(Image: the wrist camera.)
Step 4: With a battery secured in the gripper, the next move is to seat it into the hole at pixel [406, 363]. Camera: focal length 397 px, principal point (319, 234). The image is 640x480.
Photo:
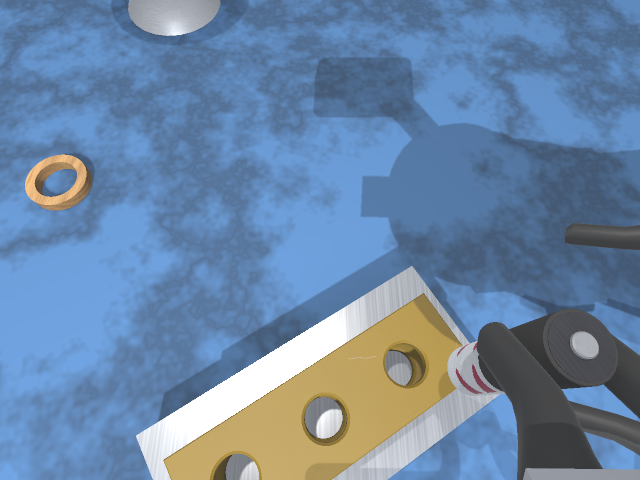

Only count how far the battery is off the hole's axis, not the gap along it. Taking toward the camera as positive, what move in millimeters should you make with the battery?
10.2 mm
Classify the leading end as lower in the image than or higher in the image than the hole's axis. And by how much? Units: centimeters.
0.84 cm lower
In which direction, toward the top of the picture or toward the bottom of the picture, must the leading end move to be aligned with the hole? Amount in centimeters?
0.84 cm up
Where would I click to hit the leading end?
(470, 370)
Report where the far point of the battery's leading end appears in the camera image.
(490, 363)
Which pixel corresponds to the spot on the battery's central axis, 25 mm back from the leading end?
(512, 361)
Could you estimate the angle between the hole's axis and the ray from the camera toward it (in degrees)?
14
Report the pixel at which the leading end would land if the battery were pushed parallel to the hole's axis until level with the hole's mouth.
(440, 377)
